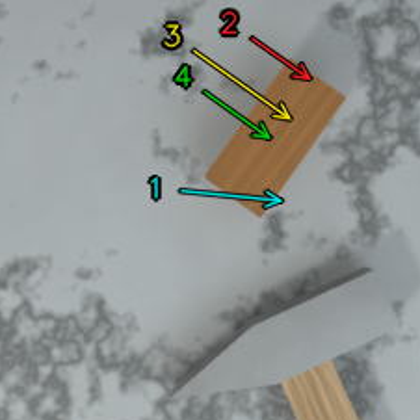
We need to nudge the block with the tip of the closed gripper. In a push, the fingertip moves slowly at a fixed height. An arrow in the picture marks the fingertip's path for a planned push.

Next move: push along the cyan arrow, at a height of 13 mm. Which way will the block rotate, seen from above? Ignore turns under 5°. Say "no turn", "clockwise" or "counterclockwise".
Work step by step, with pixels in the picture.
The push goes from (180, 190) to (280, 200).
In the picture, it goes mostly right.
The center of mass is at (273, 140).
The push's line passes below the center of mass.
Pushing right, below the center of mass, turns it counterclockwise.
Answer: counterclockwise
